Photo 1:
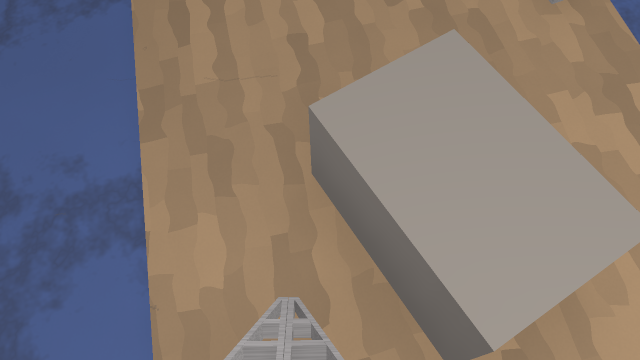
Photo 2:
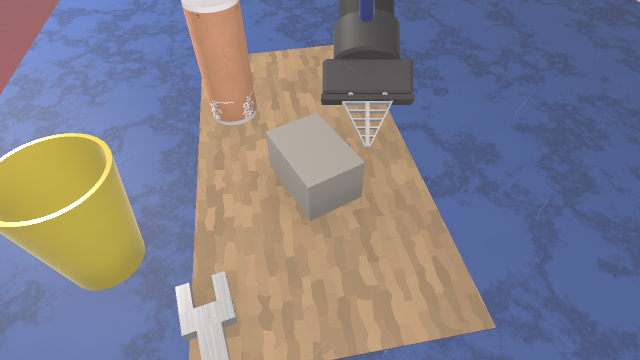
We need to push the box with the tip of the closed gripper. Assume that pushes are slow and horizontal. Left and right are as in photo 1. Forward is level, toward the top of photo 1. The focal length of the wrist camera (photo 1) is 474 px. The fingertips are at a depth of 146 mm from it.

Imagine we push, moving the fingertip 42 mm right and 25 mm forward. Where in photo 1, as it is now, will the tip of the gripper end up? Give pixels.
[416, 226]

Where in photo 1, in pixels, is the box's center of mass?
[451, 196]

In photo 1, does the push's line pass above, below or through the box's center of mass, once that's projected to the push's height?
Through it

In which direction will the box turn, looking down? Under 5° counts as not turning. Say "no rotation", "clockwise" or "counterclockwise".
no rotation
